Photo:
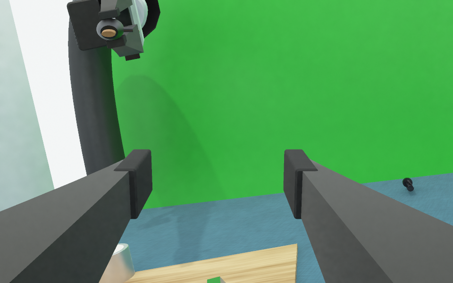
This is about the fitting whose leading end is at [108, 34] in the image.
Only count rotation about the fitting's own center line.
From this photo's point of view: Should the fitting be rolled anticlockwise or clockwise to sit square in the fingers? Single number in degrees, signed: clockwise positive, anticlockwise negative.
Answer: -11
